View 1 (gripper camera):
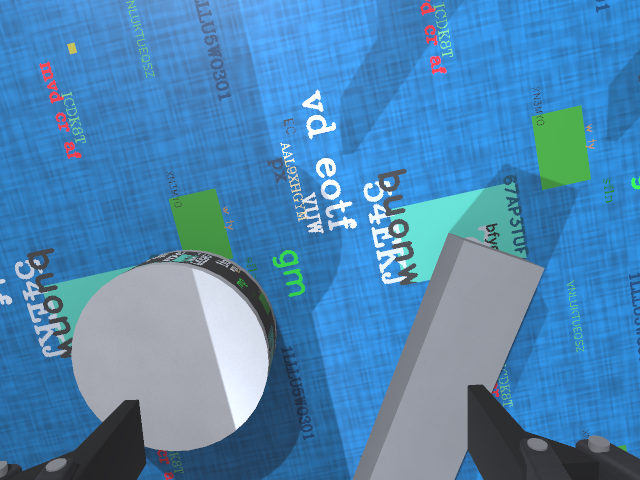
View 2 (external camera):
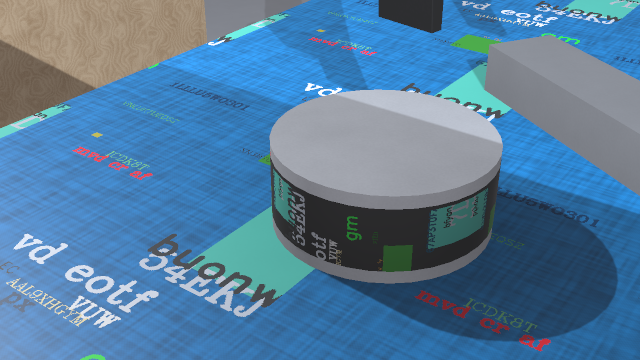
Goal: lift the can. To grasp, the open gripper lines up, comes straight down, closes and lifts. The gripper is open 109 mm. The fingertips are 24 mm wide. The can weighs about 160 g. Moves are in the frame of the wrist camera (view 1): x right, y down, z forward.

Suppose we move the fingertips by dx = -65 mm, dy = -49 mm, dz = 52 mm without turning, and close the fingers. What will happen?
It slips out as the fingers close.

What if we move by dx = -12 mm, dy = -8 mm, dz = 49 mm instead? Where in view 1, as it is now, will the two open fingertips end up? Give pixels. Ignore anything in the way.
[158, 367] and [403, 356]

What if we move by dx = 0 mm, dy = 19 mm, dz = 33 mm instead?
[174, 444] and [441, 432]
